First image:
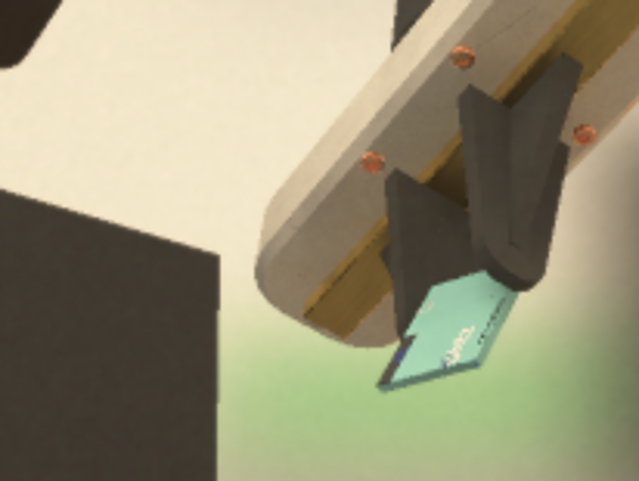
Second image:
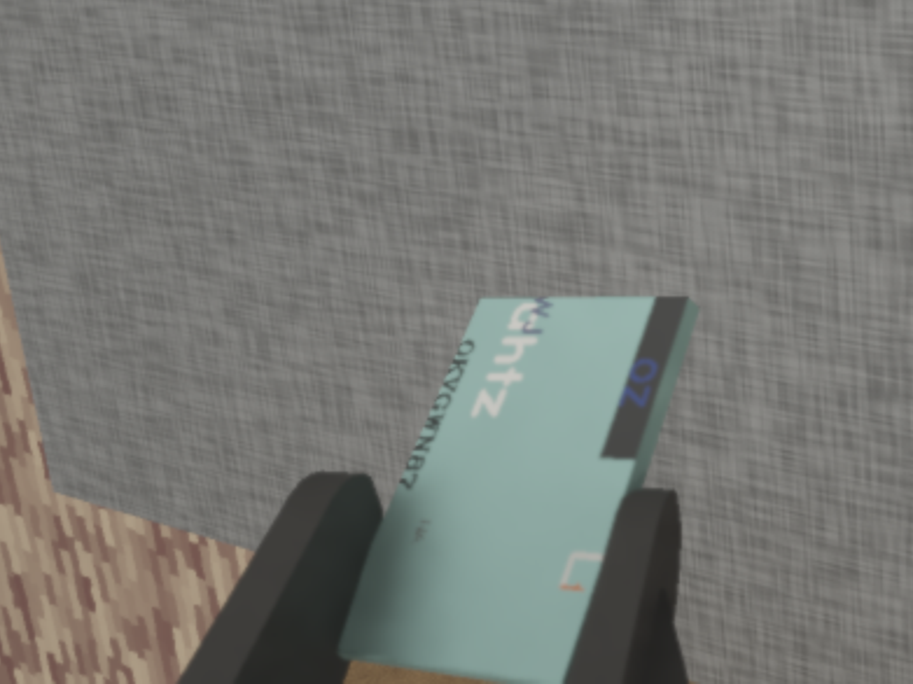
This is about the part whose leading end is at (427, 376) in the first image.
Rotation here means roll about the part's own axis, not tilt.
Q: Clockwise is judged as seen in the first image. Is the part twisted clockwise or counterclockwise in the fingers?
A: Clockwise
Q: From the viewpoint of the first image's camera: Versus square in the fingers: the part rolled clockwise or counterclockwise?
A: Clockwise
